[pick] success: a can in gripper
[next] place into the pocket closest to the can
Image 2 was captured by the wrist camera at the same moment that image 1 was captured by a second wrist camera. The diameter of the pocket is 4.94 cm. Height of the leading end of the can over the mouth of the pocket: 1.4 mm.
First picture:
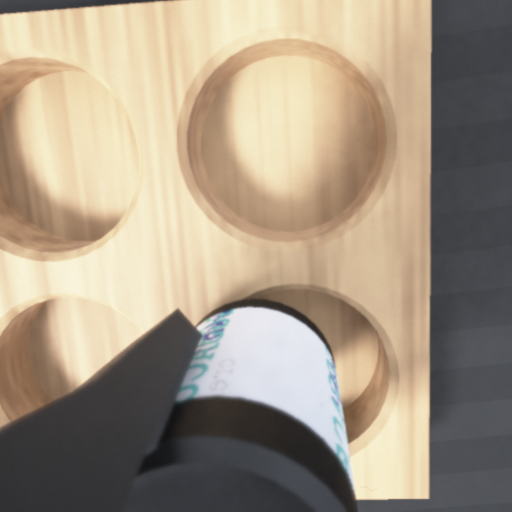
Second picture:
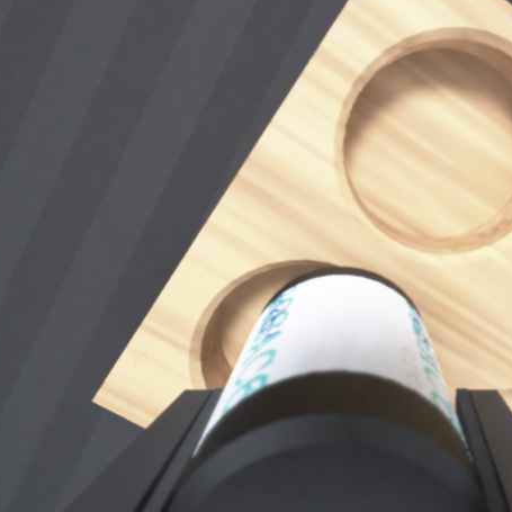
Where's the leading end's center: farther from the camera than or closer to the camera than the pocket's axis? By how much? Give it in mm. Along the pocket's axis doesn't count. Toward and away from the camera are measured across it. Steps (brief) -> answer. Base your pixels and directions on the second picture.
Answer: The second picture: leading end at [341, 344], pocket at [302, 365]
The first picture: leading end at [258, 368], pocket at [297, 380]
Let g be the gap along the axis, d the offset away from the second picture's camera, and s the offset to the right in the second picture
s ≈ 8.4 mm
In the second picture it looks -5.7 mm out along the axis: 0.56 g + 0.83 d - 0.06 s = -5.7
In the first picture it looks -2.5 mm out along the axis: 0.53 g - 0.41 d - 0.74 s = -2.5
Solving: g = 1.4 mm, d = -7.2 mm
Final answer: closer, 7.2 mm
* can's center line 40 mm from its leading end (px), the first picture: [228, 508]
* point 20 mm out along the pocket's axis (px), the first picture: [297, 433]
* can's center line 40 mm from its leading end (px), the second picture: [333, 496]
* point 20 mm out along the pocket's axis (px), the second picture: [290, 427]
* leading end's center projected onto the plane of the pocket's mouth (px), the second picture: [341, 341]
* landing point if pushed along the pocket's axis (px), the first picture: [258, 366]
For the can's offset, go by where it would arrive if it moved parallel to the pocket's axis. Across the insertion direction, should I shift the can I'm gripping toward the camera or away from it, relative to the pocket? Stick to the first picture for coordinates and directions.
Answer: I should shift it away from the camera.
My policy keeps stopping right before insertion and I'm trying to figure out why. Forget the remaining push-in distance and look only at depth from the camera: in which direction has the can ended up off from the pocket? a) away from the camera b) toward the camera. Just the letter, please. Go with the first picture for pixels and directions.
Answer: b
